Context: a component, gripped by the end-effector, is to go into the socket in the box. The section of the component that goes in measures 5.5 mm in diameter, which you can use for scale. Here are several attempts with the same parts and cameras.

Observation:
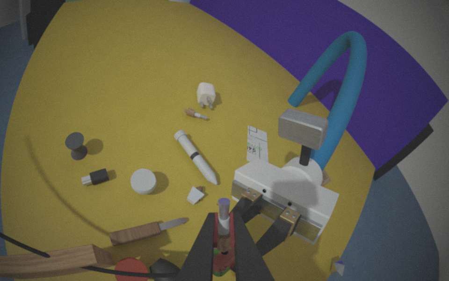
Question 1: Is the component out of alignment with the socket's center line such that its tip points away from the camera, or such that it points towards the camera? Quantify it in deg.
towards, 5°
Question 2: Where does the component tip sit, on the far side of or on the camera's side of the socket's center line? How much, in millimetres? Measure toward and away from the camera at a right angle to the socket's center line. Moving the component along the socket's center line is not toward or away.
camera's side, 0.4 mm
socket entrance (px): [224, 251]
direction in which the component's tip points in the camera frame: [0.00, 0.95, 0.33]

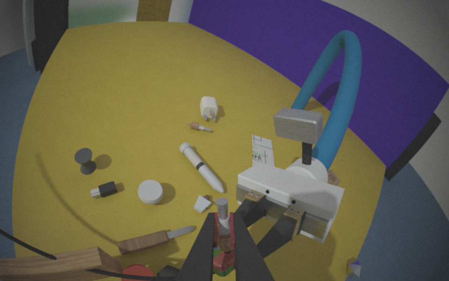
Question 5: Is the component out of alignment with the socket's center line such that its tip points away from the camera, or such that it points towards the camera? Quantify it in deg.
0°
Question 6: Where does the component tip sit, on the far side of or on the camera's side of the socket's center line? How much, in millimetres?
0.0 mm
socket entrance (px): [227, 250]
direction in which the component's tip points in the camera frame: [0.08, 0.94, 0.32]

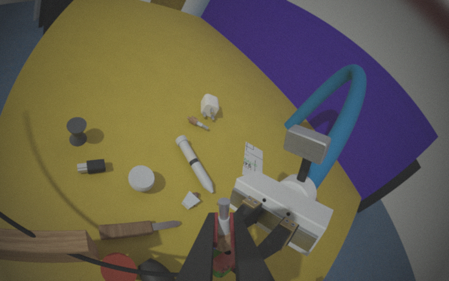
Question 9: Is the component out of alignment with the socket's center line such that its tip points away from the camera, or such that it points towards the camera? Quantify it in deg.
away, 4°
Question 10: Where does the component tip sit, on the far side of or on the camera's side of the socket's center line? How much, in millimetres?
far side, 0.1 mm
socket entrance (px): [227, 252]
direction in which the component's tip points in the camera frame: [0.00, 0.95, 0.33]

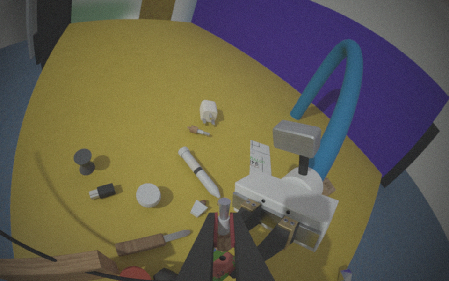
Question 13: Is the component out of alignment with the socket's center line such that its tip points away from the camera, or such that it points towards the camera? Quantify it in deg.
0°
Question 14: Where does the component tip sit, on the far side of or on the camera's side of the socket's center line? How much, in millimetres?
0.0 mm
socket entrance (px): [222, 258]
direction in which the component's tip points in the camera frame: [-0.02, 0.95, 0.33]

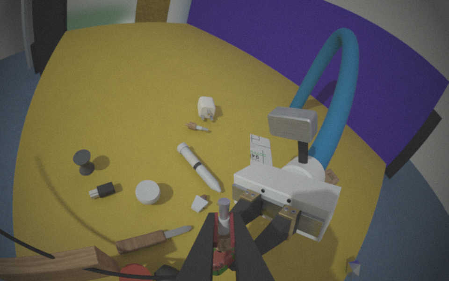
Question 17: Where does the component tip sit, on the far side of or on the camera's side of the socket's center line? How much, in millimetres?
camera's side, 1.0 mm
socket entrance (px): [220, 249]
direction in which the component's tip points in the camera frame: [0.00, 0.95, 0.33]
